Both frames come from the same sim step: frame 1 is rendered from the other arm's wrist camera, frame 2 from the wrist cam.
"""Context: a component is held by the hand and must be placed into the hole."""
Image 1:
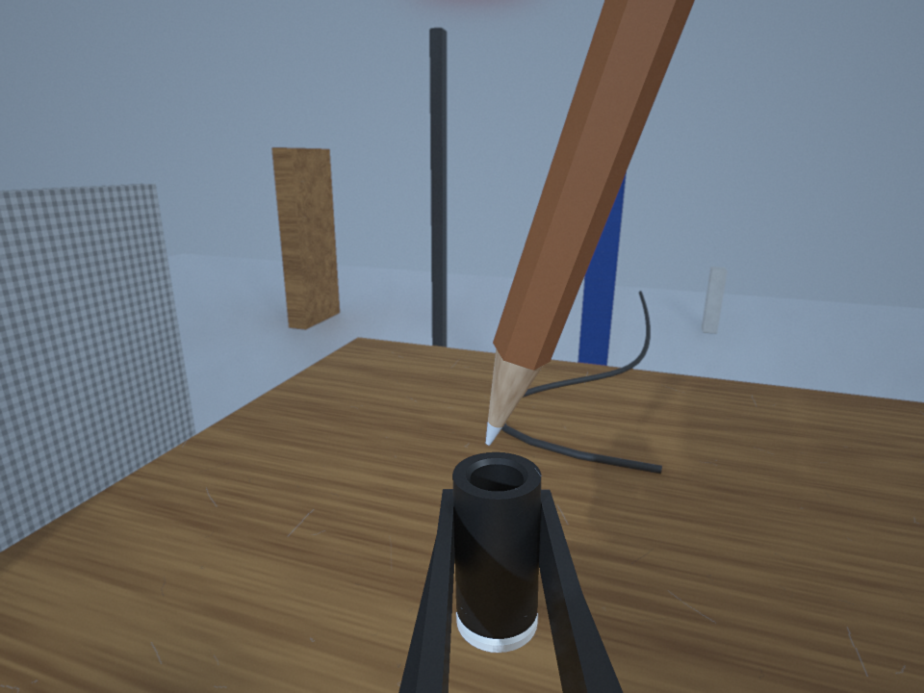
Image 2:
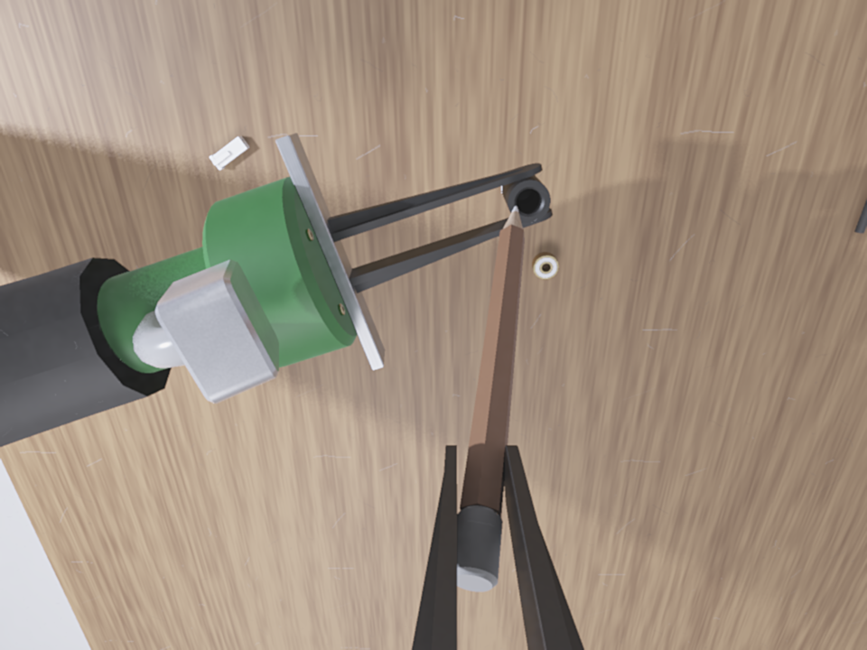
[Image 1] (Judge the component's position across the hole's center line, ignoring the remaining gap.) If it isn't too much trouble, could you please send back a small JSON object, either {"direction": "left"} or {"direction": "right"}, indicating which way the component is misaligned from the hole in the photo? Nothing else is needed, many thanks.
{"direction": "left"}
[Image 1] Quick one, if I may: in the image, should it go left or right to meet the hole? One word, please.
right
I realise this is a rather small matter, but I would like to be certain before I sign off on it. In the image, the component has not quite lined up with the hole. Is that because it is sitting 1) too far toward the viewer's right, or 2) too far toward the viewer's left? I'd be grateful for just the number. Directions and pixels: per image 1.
2
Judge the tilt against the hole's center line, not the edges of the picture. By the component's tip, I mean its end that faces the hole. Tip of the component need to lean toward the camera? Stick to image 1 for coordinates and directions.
Yes
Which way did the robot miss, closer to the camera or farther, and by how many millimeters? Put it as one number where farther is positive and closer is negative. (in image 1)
-6.4 mm
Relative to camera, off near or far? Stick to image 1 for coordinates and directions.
Near
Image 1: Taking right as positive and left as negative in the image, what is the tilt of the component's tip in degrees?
-16°
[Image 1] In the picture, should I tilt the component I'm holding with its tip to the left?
No
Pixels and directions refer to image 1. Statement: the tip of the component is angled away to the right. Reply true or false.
false
